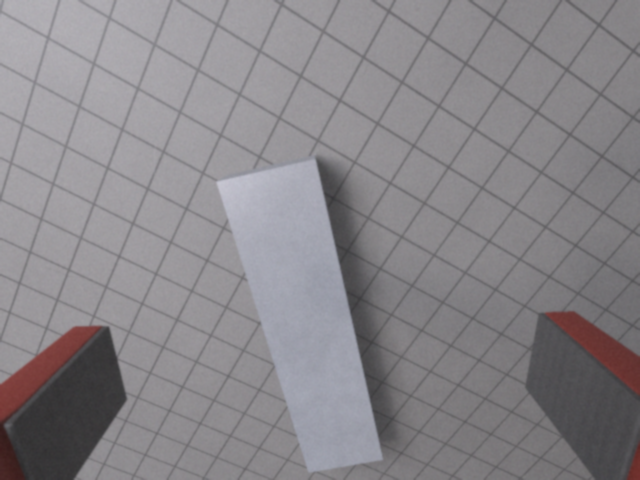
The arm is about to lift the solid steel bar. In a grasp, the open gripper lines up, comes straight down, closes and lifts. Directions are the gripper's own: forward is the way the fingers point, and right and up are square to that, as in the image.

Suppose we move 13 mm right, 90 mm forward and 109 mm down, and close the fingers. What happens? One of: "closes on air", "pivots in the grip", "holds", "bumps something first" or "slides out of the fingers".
pivots in the grip

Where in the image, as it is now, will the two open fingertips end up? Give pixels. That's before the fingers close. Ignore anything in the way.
(258, 420) and (440, 414)

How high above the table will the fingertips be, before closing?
5 mm

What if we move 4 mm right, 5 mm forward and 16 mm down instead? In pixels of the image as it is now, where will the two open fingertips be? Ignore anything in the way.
(154, 397) and (526, 386)

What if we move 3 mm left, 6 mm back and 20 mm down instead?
(113, 442) and (522, 430)
